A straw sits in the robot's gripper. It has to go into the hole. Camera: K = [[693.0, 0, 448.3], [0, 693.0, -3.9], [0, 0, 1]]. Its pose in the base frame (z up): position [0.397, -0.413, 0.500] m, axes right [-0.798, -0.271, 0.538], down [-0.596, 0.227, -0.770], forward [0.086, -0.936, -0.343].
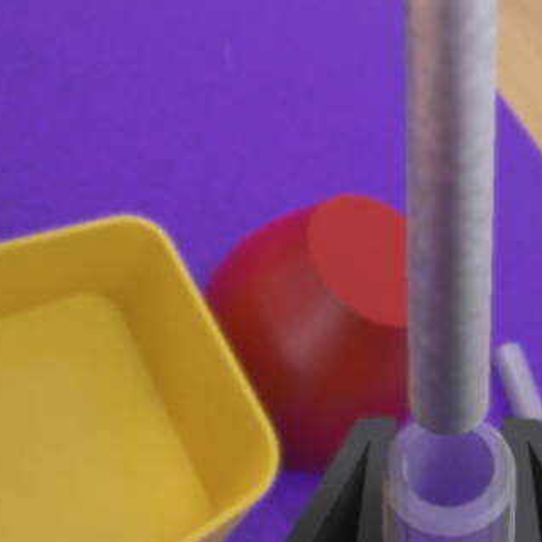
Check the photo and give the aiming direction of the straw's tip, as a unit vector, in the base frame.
[-0.55, -0.01, -0.83]
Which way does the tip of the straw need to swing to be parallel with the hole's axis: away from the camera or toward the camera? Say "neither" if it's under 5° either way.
neither
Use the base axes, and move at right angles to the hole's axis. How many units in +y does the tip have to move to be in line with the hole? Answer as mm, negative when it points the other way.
0
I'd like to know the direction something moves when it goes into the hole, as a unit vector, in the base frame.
[-0.56, -0.01, -0.83]
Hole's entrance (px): (448, 463)
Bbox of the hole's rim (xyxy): [403, 424, 494, 506]
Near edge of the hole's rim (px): (448, 507)
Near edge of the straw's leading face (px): (448, 435)
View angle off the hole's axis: 42°
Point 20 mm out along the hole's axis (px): (448, 159)
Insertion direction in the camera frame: [0.00, 0.97, 0.25]
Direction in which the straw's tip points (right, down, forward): [0.00, 0.97, 0.25]
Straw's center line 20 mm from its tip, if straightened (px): (448, 79)
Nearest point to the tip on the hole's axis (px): (448, 400)
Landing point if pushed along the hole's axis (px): (448, 464)
